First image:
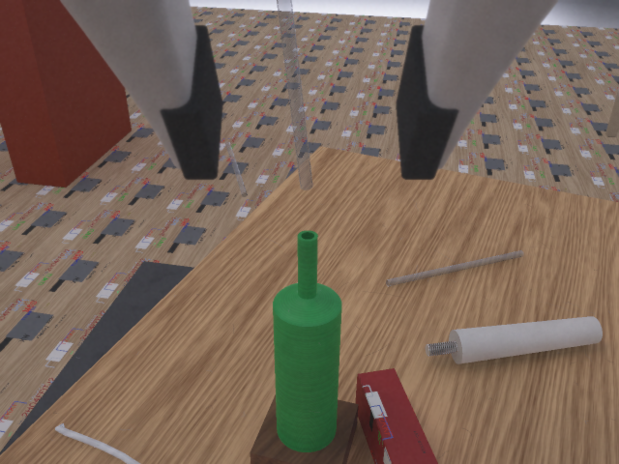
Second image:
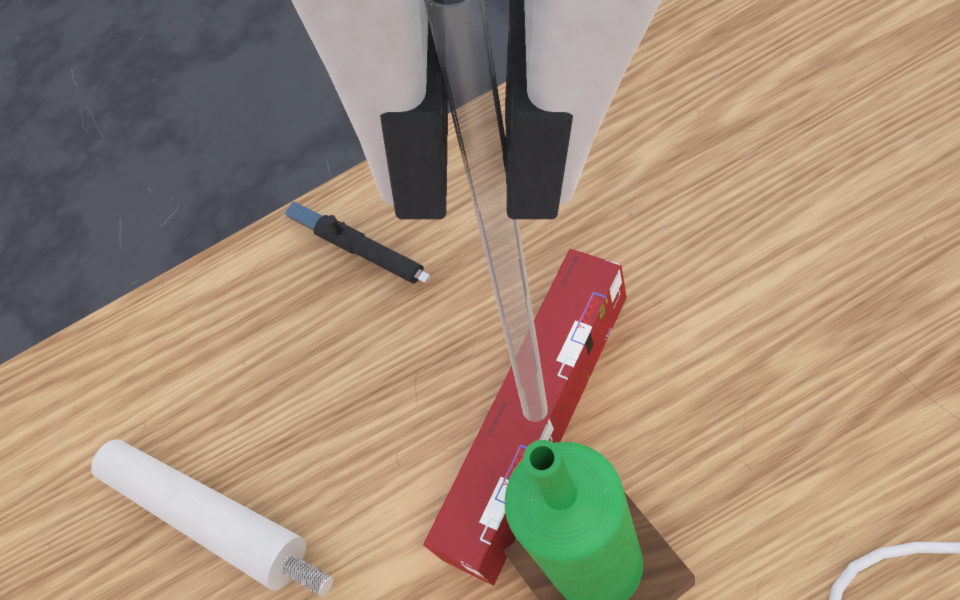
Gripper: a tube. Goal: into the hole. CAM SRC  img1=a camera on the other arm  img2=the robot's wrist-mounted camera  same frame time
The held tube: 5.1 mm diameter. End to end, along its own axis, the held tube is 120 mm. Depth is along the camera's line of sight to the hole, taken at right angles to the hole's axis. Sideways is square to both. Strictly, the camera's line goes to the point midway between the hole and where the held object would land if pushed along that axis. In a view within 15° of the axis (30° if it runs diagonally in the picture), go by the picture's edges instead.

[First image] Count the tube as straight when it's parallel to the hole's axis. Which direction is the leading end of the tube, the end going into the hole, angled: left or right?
right
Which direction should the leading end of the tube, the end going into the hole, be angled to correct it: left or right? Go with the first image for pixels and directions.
left
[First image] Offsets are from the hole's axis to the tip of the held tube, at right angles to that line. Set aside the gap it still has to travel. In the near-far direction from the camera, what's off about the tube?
It's too near the camera.
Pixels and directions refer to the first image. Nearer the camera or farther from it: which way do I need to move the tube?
Farther from it.
